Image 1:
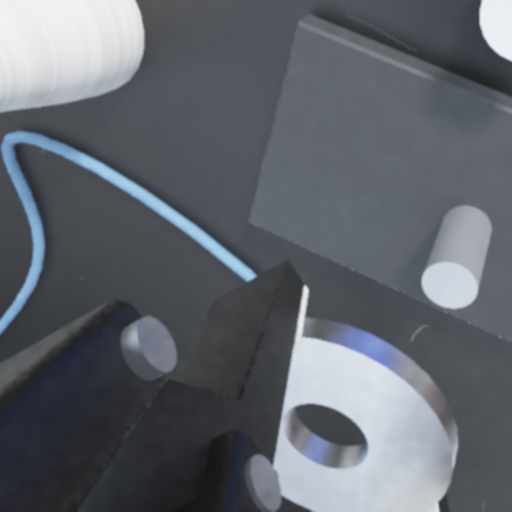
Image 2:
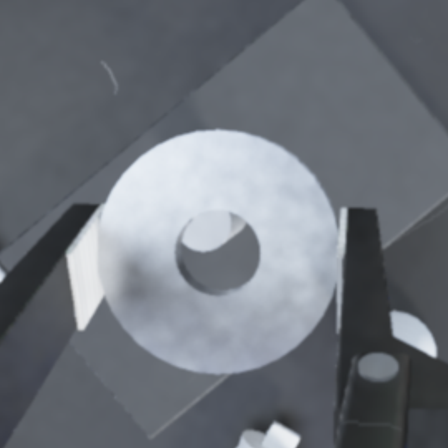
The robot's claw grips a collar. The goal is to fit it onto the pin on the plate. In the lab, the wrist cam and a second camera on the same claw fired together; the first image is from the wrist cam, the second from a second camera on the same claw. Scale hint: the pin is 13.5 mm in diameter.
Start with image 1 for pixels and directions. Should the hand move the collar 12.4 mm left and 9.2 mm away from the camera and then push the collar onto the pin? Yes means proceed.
No. That move goes the wrong way. Move the collar 12.4 mm right and 9.2 mm away from the camera. Then slide it straight on.
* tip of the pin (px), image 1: (449,285)
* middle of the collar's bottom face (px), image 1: (334,414)
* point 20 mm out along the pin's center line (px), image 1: (433,340)
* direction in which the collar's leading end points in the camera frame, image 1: [0.31, -0.48, 0.82]
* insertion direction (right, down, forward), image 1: [0.31, -0.48, 0.82]
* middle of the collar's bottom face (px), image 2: (223,248)
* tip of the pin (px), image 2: (203,223)
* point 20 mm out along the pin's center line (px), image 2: (183,234)
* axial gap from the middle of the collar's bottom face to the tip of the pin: 55.0 mm
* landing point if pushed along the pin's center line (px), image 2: (266,214)
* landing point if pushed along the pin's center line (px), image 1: (410,238)
